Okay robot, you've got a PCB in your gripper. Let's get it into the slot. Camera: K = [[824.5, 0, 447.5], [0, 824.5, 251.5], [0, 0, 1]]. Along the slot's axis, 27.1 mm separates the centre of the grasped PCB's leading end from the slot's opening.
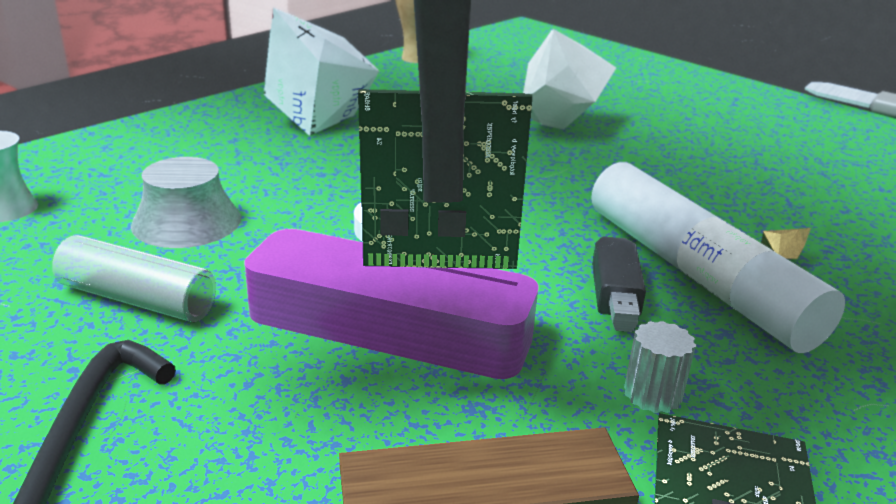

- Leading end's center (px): (440, 266)
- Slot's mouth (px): (456, 271)
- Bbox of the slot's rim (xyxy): [395, 258, 518, 286]
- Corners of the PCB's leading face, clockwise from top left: (363, 263), (516, 266), (516, 269), (363, 266)
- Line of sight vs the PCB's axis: 56°
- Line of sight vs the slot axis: 58°
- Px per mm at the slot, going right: 3.2
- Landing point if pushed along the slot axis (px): (436, 351)
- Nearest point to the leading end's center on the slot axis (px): (460, 194)

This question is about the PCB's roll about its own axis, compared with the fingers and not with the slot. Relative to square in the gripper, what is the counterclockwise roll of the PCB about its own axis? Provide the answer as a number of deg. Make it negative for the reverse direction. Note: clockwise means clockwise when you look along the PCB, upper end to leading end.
-1

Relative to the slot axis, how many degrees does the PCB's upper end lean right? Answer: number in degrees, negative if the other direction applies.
-1

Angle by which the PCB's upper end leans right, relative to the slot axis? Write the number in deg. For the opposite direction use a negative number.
-1

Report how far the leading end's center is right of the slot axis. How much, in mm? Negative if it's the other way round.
-4.6

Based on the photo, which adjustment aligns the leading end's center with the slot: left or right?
Right

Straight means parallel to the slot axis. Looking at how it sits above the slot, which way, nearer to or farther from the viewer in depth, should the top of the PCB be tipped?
Away from the viewer

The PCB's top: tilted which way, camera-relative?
Toward the camera.

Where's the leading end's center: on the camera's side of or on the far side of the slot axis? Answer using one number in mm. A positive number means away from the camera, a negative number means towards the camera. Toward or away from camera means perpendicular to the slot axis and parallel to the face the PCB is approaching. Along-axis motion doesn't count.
-41.4

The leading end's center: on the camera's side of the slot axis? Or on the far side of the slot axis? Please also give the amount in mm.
41.4 mm to the camera's side

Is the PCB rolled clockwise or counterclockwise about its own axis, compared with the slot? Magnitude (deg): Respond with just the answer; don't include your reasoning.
18° counterclockwise

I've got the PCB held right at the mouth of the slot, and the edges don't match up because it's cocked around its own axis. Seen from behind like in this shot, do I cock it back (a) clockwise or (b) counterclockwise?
a
